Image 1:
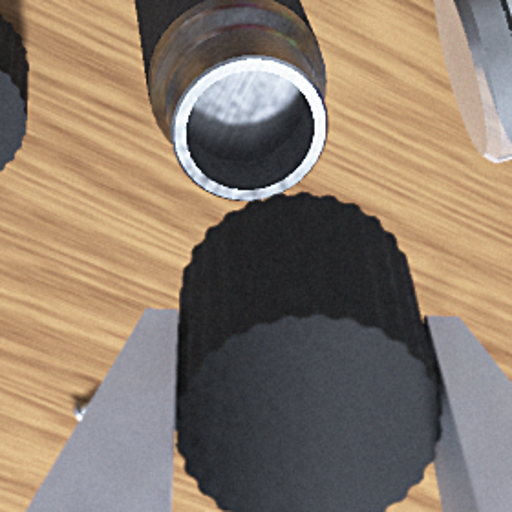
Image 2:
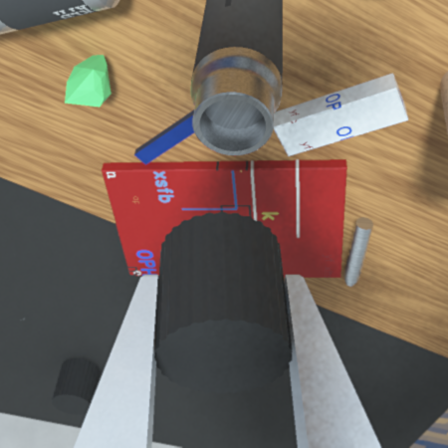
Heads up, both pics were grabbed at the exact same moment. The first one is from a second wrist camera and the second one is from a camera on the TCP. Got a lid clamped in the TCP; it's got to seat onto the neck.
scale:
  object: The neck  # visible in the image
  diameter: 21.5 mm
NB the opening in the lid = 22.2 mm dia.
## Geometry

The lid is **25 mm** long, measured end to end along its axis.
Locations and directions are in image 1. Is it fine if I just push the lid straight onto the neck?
No. Tilt the lid's rear end 5° right, pivoting on its leading end. Then slide it straight on.

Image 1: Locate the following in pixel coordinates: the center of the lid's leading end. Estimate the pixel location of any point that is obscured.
[295, 296]

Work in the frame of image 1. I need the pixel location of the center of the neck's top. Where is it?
[250, 131]

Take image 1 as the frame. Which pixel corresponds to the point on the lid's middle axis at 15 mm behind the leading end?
[302, 370]

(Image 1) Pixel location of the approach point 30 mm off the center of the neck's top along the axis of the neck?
[279, 236]

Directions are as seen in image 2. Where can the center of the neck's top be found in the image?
[232, 126]

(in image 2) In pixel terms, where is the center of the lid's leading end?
[220, 252]

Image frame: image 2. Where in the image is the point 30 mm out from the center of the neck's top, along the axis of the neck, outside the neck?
[224, 207]

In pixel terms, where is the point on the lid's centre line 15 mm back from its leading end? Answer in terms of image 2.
[222, 311]

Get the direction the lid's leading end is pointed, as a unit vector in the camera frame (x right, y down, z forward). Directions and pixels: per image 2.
[0.00, -0.67, 0.74]

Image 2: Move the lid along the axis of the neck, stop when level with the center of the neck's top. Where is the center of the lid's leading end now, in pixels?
[232, 125]

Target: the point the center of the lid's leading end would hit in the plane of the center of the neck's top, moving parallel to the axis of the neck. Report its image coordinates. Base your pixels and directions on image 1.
[250, 133]
